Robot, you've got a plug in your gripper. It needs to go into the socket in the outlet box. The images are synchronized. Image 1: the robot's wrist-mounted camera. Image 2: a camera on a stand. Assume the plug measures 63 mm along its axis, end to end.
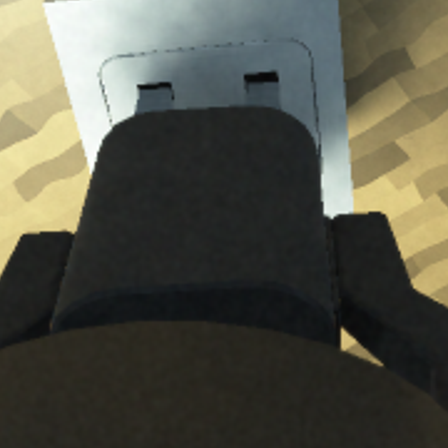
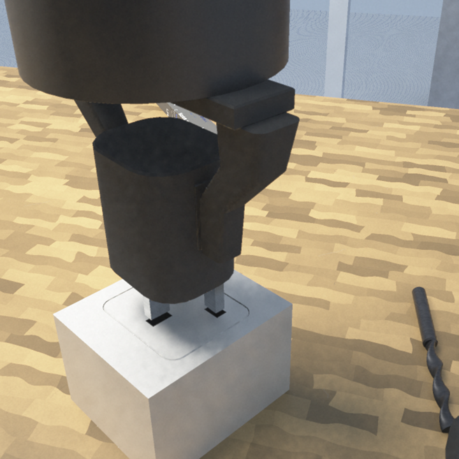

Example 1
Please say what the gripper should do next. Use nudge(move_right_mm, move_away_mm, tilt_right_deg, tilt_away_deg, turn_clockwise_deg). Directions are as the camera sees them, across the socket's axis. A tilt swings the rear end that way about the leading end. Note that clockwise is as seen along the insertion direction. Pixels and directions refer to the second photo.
nudge(0.1, 0.1, 0, 0, -3)
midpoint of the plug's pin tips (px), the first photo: (215, 131)
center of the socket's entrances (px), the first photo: (215, 125)
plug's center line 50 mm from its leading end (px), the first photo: (201, 306)
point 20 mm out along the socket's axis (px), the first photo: (210, 183)
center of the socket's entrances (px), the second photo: (175, 308)
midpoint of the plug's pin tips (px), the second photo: (174, 304)
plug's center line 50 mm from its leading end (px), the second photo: (164, 180)
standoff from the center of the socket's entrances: 2 mm
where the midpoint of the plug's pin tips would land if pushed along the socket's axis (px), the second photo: (175, 308)
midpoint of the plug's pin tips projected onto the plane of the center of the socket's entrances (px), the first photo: (215, 125)
